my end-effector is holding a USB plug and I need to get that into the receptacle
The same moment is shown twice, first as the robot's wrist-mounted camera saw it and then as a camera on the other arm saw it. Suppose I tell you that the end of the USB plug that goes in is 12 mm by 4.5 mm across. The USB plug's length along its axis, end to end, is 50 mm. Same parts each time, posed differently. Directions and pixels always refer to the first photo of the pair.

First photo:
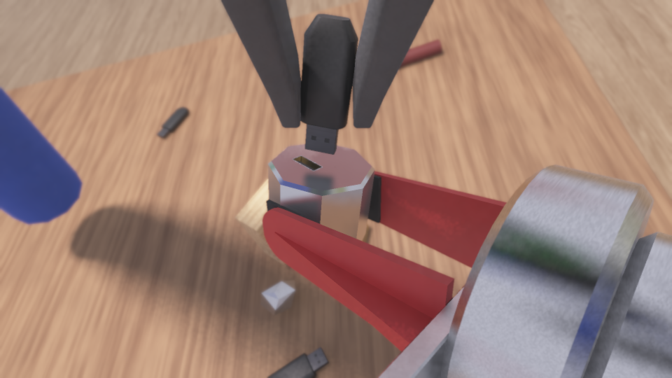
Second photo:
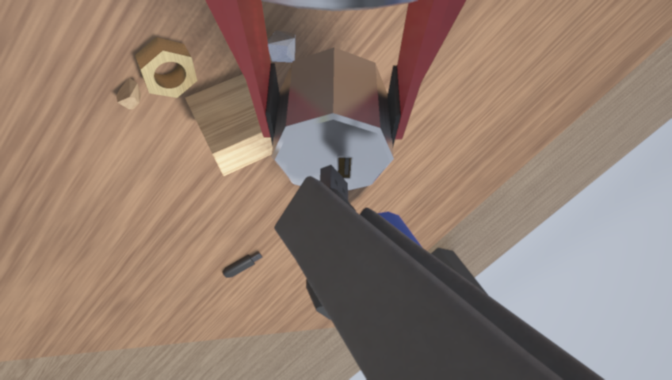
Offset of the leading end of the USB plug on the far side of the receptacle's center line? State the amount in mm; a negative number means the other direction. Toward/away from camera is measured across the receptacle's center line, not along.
0.1
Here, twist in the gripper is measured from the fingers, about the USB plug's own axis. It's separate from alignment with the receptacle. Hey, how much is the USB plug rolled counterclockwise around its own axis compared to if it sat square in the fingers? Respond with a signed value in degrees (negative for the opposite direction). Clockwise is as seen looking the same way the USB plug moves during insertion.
-13.6
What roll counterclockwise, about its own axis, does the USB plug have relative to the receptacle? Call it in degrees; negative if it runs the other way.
30.7
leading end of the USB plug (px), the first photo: [320, 149]

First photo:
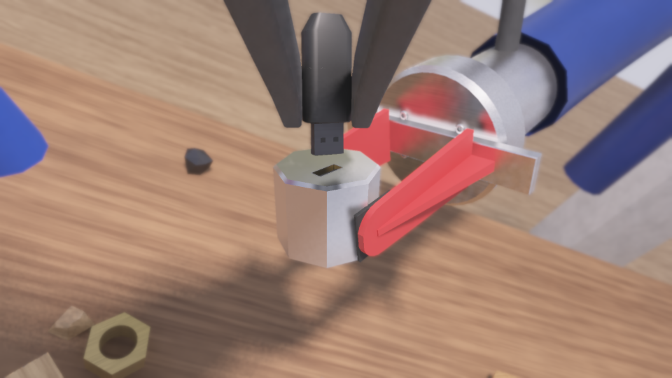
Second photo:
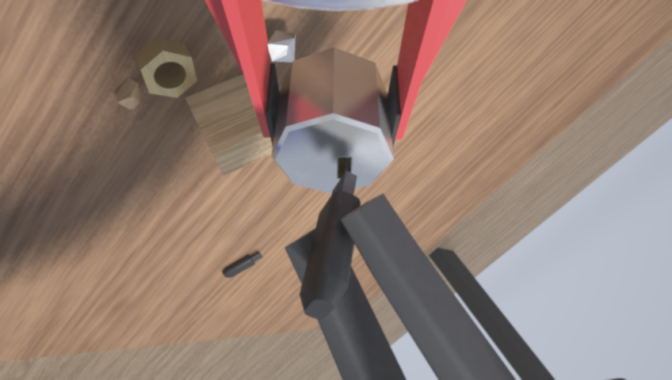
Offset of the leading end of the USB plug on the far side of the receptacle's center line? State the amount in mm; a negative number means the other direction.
0.0
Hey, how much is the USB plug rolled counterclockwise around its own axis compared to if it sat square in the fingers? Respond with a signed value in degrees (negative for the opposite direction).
22.8
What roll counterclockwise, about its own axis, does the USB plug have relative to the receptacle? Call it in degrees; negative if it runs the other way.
-22.2
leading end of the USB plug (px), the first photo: [327, 153]

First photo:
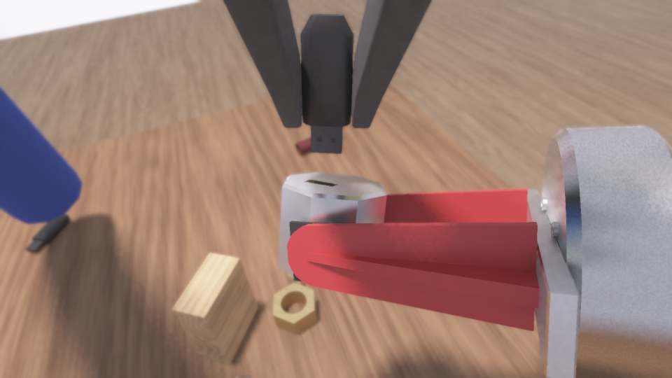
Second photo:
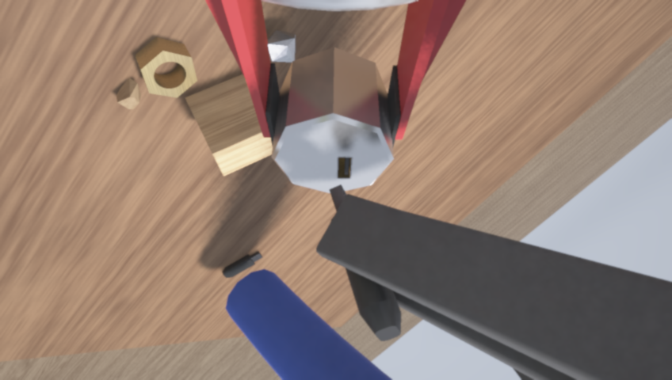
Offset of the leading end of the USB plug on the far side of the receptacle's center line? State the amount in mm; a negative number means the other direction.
1.1
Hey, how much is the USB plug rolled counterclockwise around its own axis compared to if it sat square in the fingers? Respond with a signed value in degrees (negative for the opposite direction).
-5.4
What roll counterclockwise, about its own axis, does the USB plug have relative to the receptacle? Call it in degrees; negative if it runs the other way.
18.9
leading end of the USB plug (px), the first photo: [326, 151]

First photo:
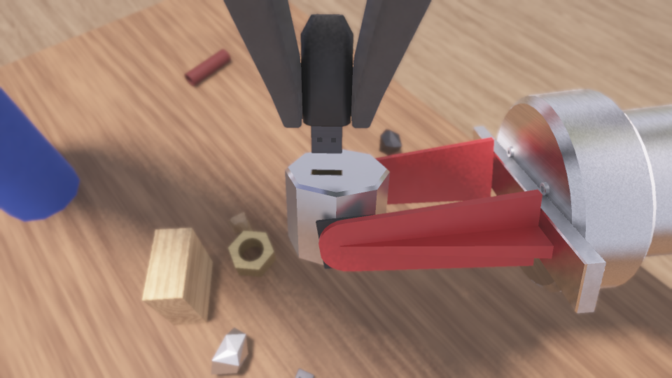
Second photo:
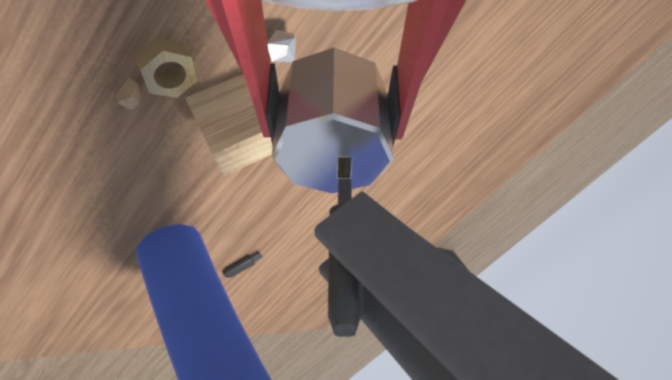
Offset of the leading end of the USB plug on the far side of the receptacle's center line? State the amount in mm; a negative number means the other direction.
0.1
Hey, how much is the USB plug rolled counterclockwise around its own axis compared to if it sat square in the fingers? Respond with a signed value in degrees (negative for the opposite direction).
-2.0
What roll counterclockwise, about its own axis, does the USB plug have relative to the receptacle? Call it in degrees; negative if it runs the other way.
0.0
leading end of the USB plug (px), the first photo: [326, 151]
